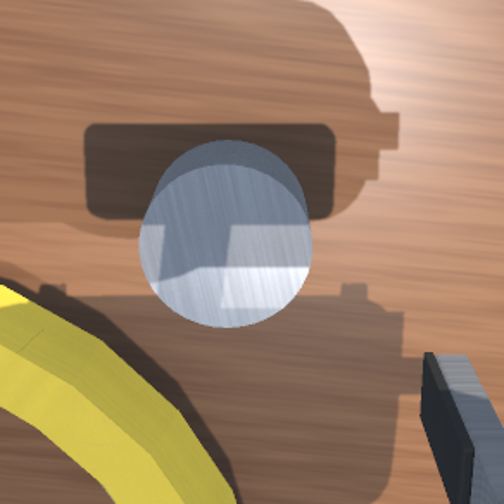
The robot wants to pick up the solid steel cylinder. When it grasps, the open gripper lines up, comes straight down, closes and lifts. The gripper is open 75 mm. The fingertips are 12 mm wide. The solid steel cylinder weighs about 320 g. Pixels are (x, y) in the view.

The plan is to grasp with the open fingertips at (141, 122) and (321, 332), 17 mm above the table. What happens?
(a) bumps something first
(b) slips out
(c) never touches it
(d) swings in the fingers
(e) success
e
